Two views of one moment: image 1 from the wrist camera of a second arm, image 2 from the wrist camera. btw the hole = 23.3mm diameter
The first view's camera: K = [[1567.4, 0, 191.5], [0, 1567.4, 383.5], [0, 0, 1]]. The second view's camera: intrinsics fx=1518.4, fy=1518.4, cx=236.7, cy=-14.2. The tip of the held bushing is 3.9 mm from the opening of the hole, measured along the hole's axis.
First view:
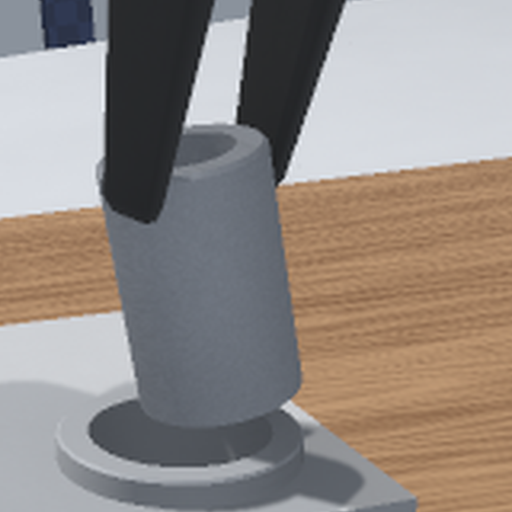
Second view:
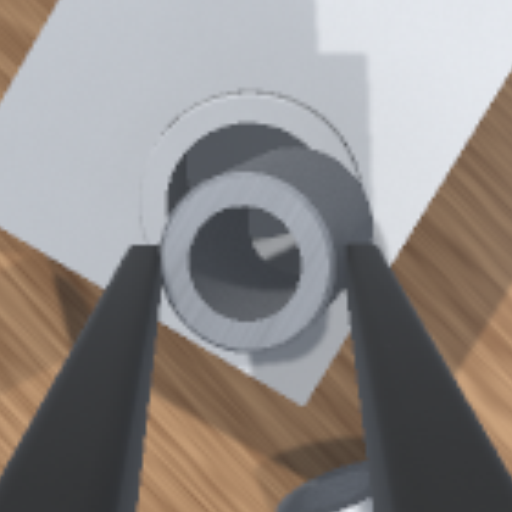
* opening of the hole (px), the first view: (180, 429)
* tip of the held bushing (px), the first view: (220, 388)
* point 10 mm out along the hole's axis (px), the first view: (181, 354)
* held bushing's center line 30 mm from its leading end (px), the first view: (183, 164)
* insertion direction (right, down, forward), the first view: [-0.02, 0.93, 0.37]
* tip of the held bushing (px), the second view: (296, 224)
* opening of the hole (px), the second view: (249, 205)
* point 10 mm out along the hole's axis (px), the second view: (245, 223)
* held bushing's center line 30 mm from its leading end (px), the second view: (247, 261)
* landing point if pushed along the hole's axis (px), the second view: (297, 217)
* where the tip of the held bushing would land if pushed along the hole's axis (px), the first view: (220, 416)
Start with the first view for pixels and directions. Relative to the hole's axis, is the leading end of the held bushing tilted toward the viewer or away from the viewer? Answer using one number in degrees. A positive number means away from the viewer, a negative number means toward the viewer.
+4
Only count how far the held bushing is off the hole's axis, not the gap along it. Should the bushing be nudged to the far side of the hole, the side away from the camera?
No
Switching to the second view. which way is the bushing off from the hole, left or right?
right
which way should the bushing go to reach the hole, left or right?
left
